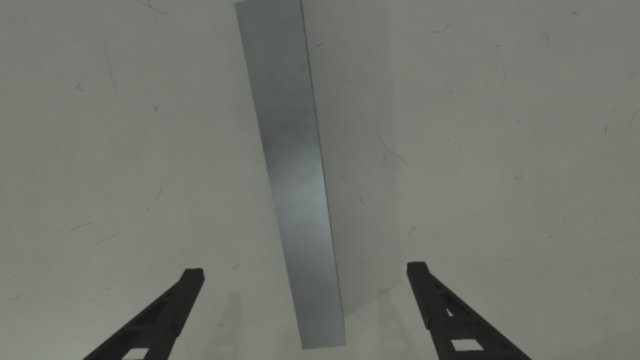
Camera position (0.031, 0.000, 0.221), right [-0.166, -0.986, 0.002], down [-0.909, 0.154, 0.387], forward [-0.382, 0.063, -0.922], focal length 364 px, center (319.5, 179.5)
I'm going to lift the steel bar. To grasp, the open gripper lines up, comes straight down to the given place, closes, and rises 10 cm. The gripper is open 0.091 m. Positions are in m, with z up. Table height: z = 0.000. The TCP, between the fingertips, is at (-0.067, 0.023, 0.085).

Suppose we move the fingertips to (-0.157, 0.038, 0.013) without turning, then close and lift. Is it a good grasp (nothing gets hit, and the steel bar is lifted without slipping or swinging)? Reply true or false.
false

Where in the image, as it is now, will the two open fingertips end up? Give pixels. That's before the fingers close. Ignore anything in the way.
(248, 315) and (373, 311)

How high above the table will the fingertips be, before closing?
0.013 m

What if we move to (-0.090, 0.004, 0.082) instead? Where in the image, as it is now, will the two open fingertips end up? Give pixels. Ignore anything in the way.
(257, 302) and (448, 297)

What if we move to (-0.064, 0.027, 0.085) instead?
(193, 268) and (396, 262)

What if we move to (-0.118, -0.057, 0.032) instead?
(376, 268) and (522, 264)

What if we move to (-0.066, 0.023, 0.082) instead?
(205, 266) and (404, 260)
